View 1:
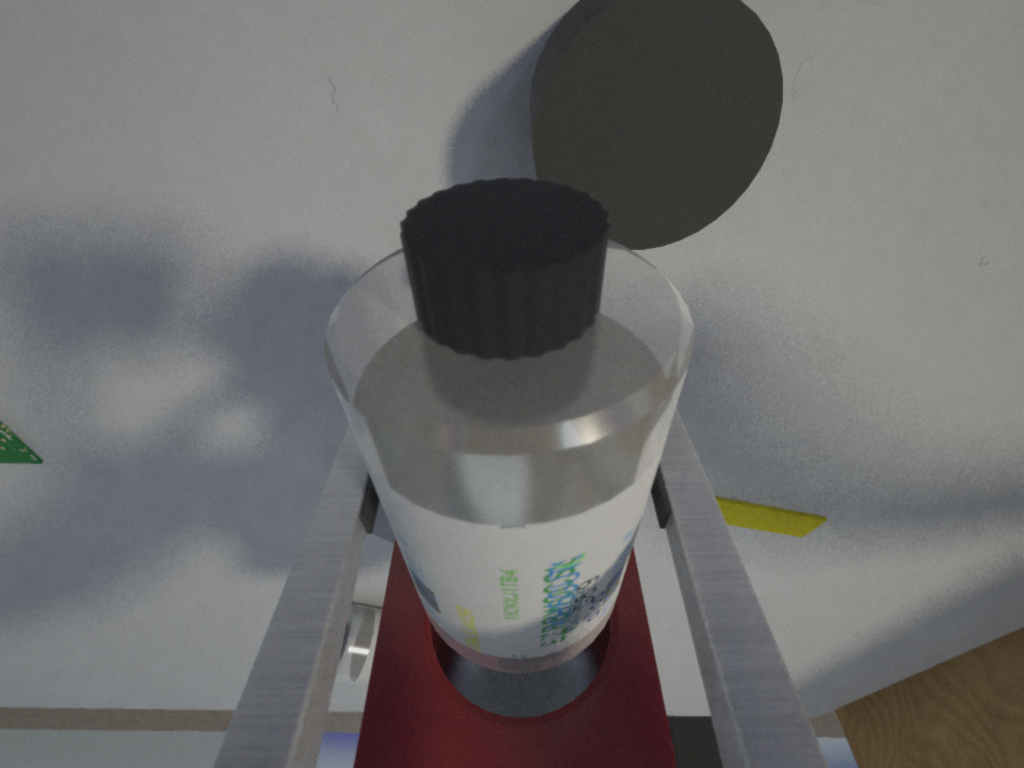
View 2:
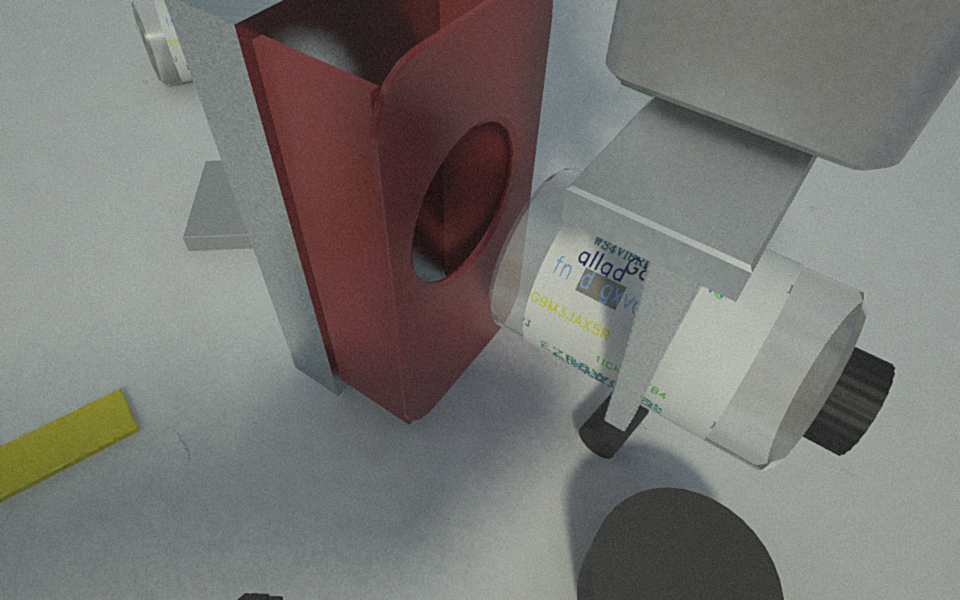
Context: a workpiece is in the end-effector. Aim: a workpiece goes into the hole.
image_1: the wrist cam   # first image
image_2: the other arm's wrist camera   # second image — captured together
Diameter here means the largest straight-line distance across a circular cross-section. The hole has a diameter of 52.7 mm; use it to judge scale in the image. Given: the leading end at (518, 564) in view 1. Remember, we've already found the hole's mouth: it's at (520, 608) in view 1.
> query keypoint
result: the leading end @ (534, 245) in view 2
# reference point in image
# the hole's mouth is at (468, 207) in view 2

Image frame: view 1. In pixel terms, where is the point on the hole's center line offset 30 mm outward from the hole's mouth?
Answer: (517, 562)

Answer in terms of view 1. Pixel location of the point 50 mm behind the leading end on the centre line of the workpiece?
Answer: (513, 444)

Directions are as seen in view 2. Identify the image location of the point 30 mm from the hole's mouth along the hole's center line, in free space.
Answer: (553, 248)

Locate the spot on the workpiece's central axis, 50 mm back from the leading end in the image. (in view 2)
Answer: (693, 324)

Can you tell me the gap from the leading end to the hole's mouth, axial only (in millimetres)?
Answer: 23.7 mm

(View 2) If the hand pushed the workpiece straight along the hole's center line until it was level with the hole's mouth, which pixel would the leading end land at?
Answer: (468, 212)

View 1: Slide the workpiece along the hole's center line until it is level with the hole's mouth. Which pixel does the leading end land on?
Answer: (520, 600)

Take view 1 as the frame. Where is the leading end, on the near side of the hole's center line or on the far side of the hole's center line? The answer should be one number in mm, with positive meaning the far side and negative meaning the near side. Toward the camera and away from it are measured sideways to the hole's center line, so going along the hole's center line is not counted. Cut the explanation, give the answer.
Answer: 2.3

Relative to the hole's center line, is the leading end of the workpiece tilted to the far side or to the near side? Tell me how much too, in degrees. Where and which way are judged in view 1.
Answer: 0°
